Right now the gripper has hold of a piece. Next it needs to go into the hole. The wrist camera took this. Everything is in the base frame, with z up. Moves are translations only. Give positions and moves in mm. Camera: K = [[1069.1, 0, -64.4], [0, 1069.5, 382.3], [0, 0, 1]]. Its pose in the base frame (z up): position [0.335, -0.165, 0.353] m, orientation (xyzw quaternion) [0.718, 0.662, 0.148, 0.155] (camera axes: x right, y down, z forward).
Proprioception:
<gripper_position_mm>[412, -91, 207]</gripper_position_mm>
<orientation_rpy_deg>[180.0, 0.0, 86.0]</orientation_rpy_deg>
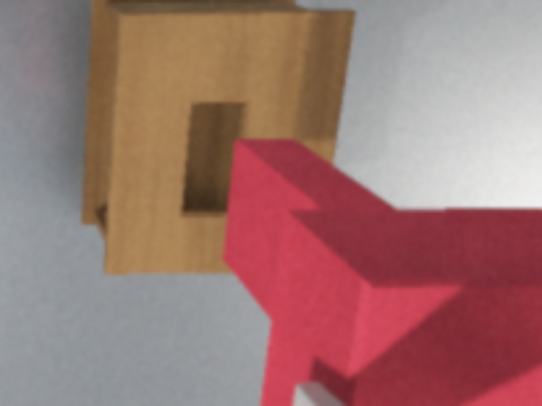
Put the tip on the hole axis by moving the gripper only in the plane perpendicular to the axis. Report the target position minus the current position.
[0, 0, 0]

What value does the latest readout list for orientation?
[180.0, 0.0, 86.0]
